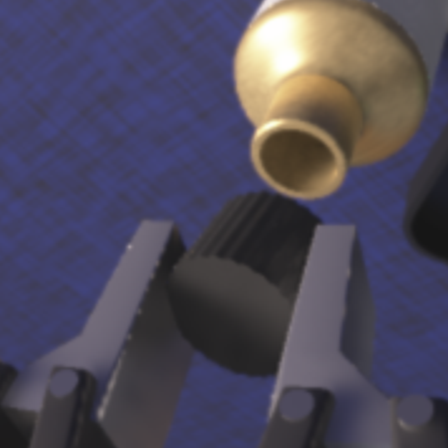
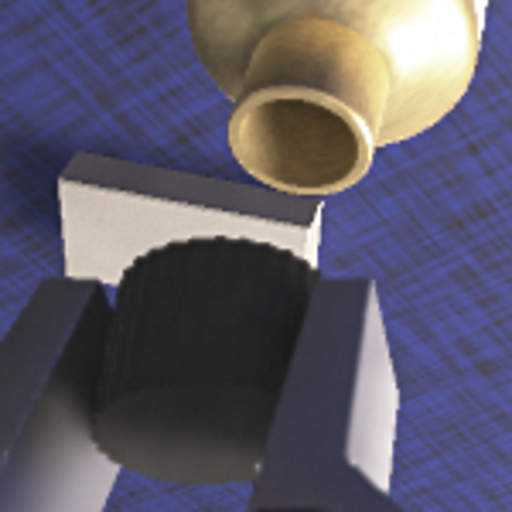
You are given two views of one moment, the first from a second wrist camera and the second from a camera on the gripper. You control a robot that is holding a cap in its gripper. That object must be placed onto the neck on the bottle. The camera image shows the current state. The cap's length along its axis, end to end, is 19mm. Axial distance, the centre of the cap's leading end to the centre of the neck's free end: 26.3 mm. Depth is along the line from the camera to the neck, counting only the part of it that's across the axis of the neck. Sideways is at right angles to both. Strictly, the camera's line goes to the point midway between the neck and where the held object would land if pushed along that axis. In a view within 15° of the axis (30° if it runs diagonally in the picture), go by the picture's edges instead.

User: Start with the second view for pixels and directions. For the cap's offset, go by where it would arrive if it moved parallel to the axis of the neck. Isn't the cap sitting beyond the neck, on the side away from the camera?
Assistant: Yes
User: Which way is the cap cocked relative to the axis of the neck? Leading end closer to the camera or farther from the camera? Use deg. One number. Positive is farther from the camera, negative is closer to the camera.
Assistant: -5.6
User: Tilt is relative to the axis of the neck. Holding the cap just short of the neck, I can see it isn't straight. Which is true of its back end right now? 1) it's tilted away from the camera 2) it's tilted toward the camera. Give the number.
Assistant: 1
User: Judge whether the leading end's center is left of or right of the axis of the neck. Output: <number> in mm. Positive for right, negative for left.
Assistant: -3
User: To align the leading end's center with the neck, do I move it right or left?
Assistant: Right
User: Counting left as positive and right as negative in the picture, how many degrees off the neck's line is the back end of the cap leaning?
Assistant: -9.1°
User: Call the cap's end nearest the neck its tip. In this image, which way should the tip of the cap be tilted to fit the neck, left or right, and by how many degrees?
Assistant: Right, 9.1 degrees
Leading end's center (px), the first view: (277, 251)
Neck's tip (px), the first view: (298, 161)
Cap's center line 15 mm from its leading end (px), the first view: (242, 305)
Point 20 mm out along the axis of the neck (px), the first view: (270, 232)
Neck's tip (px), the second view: (299, 144)
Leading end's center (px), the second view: (227, 296)
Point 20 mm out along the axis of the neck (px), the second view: (266, 248)
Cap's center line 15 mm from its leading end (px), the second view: (213, 407)
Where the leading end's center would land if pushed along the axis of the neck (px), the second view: (275, 153)
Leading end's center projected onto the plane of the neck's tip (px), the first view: (313, 155)
